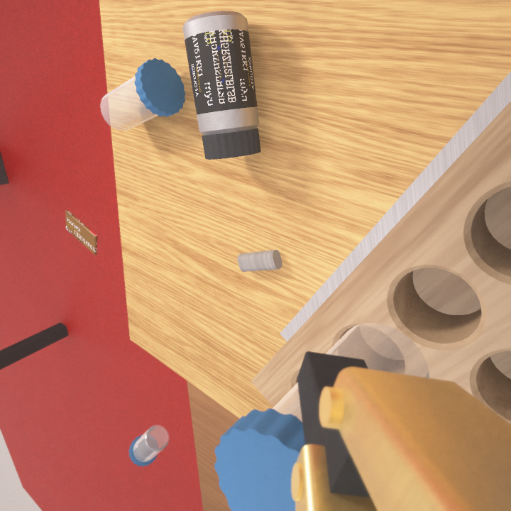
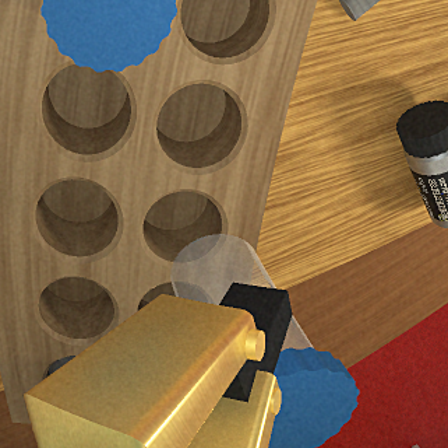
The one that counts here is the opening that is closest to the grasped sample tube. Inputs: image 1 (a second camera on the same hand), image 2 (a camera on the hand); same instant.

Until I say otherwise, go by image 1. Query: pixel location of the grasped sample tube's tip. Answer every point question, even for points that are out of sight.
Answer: (382, 362)
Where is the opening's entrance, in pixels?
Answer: (433, 308)
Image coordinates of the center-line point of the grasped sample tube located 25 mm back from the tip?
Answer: (343, 417)
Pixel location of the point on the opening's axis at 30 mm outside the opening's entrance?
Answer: (401, 356)
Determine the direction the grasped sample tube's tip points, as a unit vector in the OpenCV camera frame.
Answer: [0.60, -0.29, 0.74]
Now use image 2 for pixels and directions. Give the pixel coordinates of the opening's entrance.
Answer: (184, 230)
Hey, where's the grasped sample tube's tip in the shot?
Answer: (214, 270)
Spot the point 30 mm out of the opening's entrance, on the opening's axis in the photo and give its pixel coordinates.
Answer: (206, 287)
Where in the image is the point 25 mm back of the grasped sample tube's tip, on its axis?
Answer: (244, 334)
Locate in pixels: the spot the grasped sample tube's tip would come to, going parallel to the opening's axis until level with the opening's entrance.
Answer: (191, 215)
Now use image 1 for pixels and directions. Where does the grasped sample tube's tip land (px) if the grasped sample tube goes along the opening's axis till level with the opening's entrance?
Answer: (416, 314)
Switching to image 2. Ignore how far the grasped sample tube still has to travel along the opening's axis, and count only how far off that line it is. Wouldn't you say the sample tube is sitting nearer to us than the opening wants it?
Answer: Yes
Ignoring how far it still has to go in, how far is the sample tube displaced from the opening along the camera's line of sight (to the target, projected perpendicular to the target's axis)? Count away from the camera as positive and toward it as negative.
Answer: -5 mm
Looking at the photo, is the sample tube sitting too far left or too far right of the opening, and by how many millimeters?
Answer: Too far right, 4 mm
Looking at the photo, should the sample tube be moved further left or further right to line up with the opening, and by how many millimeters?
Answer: Further left, 4 mm
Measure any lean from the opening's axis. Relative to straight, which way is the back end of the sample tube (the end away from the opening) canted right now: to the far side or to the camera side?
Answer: Far side
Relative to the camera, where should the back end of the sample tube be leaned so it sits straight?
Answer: Toward the camera
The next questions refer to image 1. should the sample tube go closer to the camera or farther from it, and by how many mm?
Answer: closer to the camera, 5 mm
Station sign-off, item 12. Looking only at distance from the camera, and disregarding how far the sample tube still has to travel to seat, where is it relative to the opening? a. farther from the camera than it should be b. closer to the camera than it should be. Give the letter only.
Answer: a
